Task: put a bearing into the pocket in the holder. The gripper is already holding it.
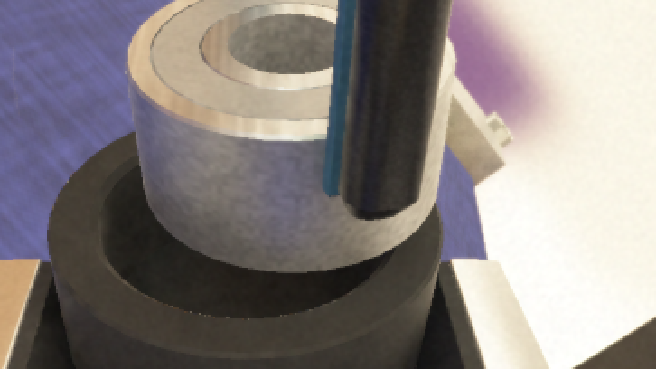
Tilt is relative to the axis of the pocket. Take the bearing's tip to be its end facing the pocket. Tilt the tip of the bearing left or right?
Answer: Left

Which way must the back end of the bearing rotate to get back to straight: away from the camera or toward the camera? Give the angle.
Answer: Away from the camera, 3°

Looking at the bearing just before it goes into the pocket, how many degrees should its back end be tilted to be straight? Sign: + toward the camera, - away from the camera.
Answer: -3°

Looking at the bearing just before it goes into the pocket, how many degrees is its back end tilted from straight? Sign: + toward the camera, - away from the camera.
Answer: +3°

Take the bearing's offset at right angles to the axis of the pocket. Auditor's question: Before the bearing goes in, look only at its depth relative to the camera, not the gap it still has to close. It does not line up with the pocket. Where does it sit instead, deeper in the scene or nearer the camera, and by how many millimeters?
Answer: Deeper in the scene, 1.9 mm

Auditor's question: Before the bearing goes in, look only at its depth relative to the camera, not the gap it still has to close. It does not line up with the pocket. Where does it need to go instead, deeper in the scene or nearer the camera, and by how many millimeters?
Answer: Nearer the camera, 1.9 mm

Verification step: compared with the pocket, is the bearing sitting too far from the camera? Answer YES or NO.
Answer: YES

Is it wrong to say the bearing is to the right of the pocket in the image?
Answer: No

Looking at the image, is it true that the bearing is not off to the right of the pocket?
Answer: No
